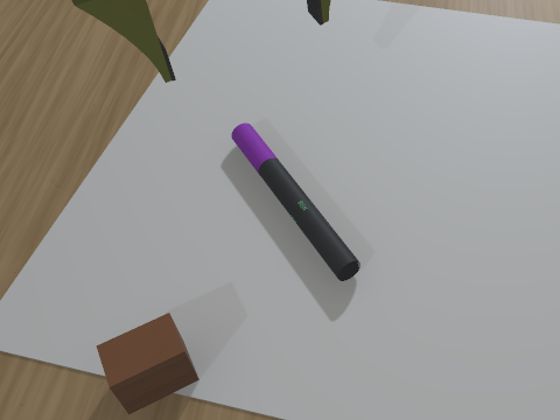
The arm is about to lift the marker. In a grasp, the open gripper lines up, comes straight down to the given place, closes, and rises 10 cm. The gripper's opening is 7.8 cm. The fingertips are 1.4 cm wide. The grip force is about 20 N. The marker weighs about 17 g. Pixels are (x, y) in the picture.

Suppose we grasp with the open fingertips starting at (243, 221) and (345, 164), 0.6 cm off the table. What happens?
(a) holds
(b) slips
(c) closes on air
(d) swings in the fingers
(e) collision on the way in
a
